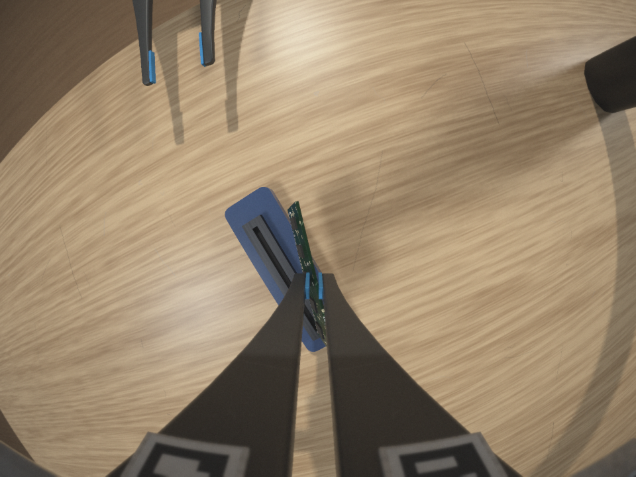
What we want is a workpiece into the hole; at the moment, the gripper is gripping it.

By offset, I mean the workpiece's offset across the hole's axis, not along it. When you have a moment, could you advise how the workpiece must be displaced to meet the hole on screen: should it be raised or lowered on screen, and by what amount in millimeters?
Lowered, 7.5 mm
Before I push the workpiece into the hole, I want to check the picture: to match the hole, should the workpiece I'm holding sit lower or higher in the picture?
lower
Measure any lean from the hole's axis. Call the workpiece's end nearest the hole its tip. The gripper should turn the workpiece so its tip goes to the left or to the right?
So the tip goes to the right.
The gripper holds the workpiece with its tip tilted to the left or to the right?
The tip is tilted to the left.
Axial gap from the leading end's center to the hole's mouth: 12.9 mm
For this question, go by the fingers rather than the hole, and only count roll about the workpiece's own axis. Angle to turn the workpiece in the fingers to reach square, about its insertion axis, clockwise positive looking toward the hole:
+13.6°
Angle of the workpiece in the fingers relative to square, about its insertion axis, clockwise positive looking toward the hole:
-13.6°
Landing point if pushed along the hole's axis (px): (305, 268)
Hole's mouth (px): (286, 280)
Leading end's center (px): (304, 273)
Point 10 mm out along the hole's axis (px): (284, 284)
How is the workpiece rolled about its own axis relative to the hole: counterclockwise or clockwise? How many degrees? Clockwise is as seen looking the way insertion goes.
Clockwise, 17.5°
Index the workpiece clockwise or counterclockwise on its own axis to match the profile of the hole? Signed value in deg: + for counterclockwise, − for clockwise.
17.5
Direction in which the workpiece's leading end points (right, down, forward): [-0.18, -0.01, 0.98]
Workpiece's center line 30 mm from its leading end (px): (314, 280)
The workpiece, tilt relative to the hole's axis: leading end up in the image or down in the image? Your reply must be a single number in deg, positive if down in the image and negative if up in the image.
6.3
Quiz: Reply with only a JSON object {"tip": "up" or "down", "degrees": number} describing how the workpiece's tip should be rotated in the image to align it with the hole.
{"tip": "up", "degrees": 6.3}
